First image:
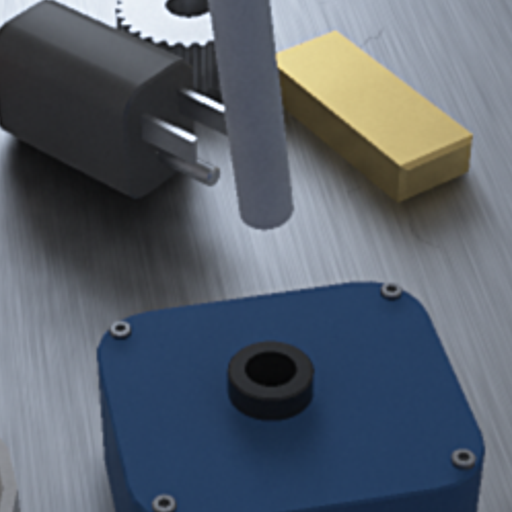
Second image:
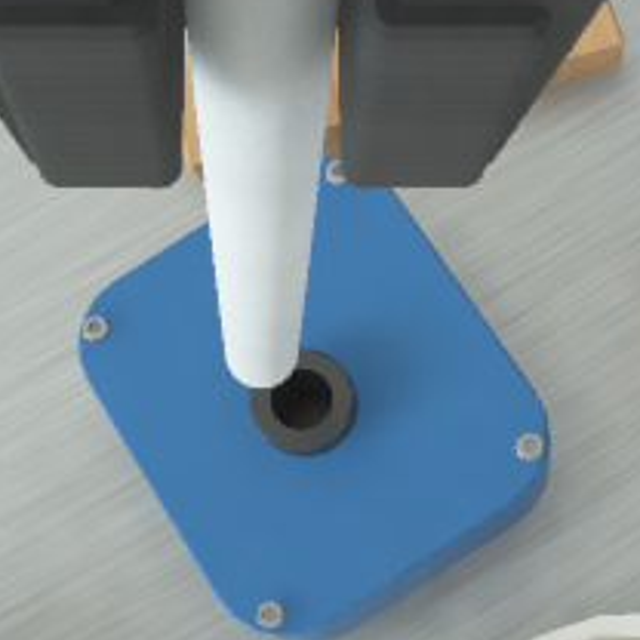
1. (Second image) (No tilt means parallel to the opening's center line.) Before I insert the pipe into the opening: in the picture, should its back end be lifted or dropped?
Lifted
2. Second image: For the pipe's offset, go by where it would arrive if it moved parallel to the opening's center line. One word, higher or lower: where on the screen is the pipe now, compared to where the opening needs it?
lower
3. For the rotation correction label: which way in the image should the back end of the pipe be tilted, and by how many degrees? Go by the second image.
Left, 10°
